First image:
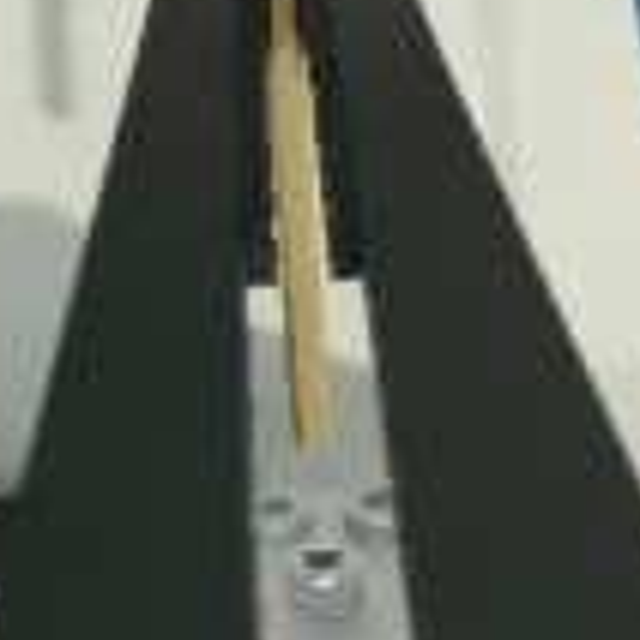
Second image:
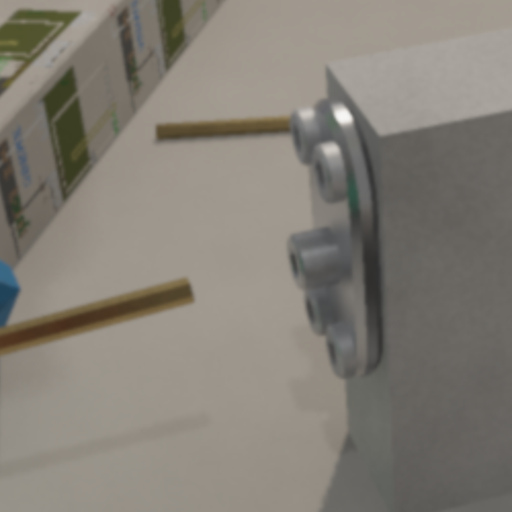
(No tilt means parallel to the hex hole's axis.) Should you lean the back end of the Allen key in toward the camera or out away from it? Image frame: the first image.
toward
